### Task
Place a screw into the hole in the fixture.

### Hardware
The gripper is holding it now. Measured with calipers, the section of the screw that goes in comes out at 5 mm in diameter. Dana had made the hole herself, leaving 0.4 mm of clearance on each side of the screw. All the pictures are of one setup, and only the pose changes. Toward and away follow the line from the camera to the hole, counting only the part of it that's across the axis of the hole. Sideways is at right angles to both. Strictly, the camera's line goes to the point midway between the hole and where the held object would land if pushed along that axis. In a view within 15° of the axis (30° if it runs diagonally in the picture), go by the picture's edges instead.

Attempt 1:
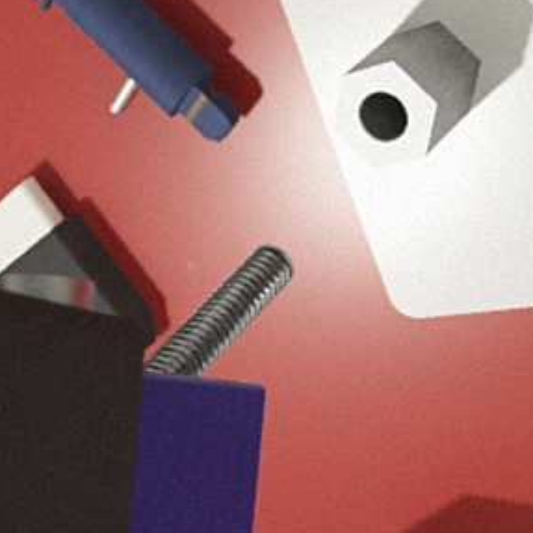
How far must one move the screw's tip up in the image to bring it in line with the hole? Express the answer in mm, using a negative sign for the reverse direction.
3.5

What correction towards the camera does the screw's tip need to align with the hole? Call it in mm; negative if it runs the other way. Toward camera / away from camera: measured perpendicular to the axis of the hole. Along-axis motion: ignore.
2.4

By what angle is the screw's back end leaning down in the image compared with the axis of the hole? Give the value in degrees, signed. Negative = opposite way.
2

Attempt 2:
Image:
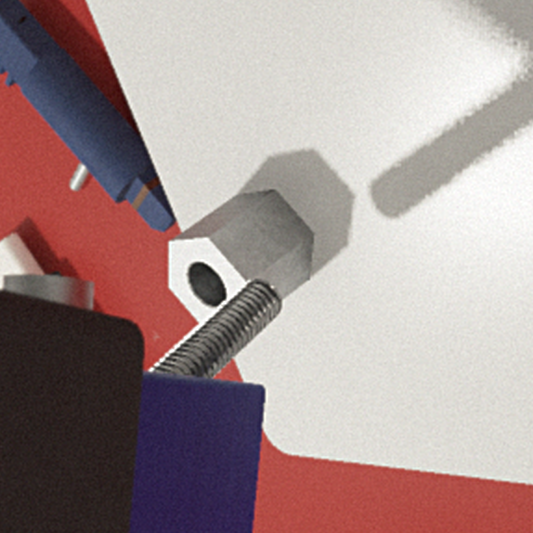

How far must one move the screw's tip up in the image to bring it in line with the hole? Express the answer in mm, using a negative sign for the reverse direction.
4.9

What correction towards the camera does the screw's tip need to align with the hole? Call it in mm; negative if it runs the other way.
-8.2

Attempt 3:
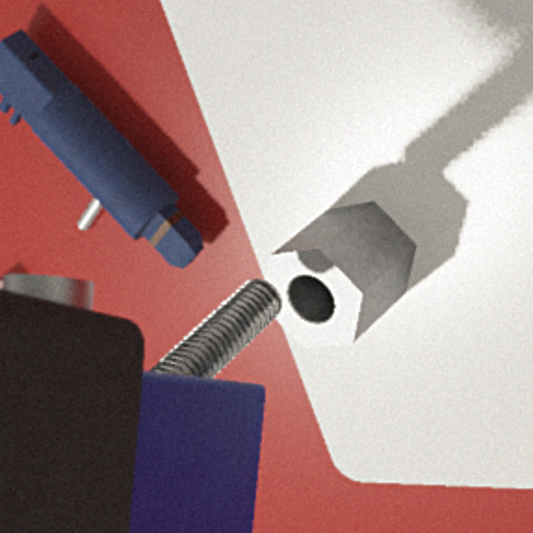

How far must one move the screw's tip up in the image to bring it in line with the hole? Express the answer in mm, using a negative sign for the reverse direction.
-3.5

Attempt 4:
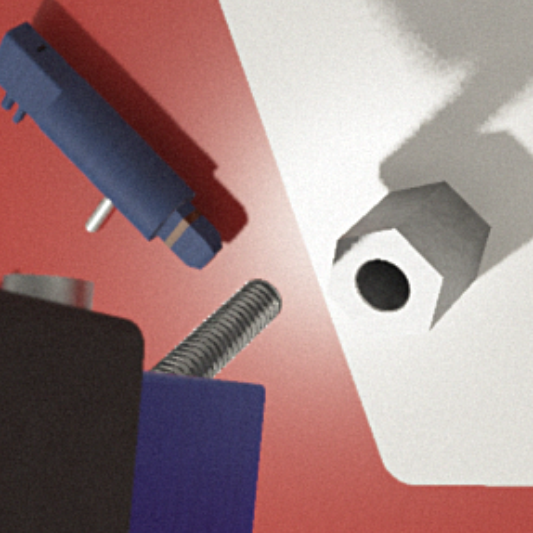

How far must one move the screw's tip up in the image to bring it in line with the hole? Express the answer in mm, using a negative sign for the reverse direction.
-7.6

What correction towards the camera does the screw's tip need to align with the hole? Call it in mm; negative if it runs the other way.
9.0

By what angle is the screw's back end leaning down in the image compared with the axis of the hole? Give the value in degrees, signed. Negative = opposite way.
1

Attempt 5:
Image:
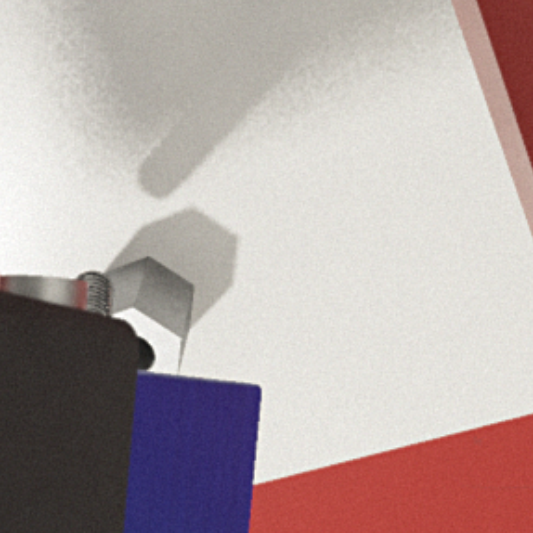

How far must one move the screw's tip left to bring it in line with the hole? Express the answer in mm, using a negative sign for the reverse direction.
-6.5

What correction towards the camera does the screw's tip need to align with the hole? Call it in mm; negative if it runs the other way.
-7.6

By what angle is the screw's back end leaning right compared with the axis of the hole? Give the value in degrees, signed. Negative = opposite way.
6

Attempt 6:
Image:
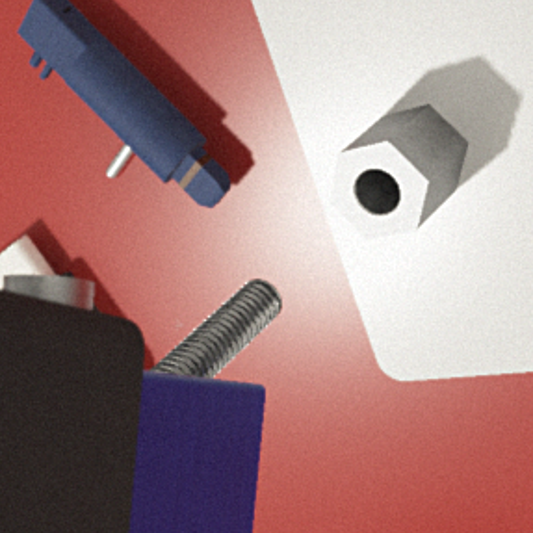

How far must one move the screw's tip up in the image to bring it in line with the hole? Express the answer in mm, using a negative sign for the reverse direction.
0.0

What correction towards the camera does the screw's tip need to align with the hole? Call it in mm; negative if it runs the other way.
0.0

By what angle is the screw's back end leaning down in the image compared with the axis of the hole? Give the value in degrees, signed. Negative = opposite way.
0

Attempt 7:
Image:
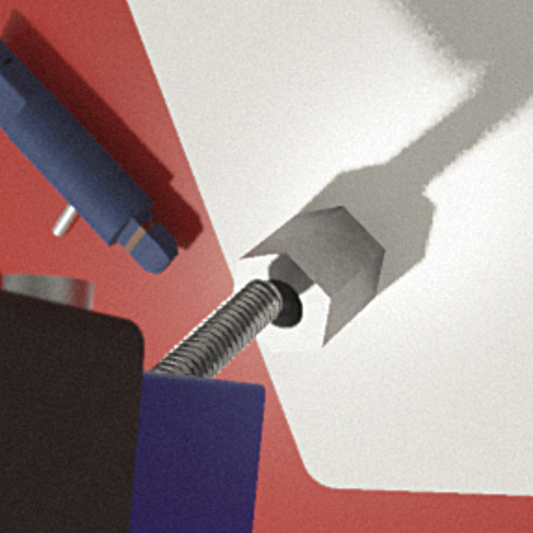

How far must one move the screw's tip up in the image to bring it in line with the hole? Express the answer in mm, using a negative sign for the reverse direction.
-1.6

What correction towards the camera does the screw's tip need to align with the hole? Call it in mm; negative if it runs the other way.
-1.2

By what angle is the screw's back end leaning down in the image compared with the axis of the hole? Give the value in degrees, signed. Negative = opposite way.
2
